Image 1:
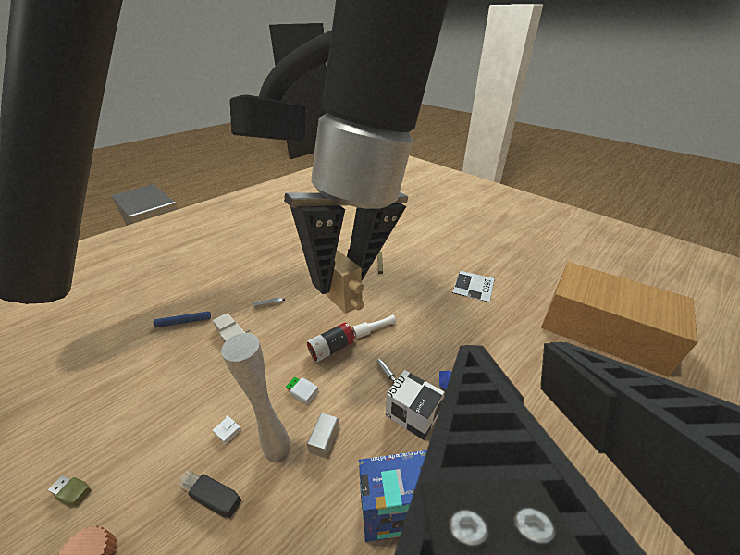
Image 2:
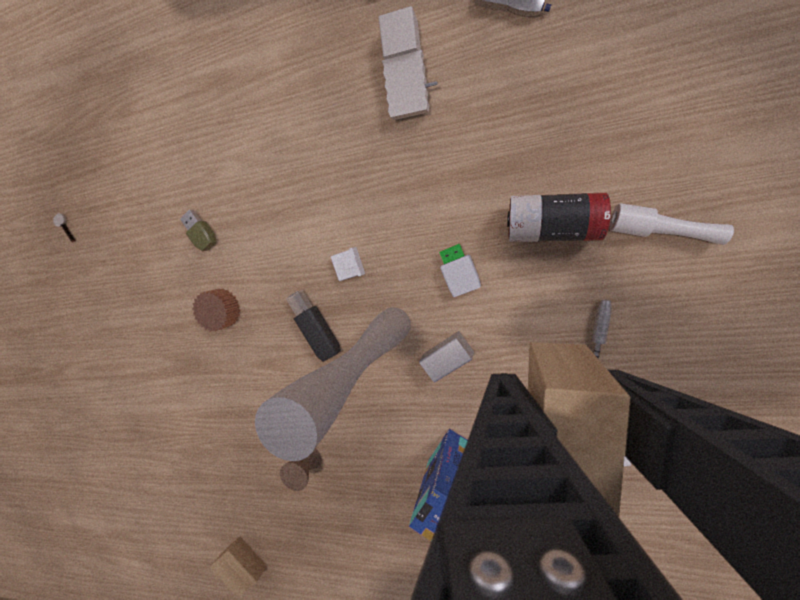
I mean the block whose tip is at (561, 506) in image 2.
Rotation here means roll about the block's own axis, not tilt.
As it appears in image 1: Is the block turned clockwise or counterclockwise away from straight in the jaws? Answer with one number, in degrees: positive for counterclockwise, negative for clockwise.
14
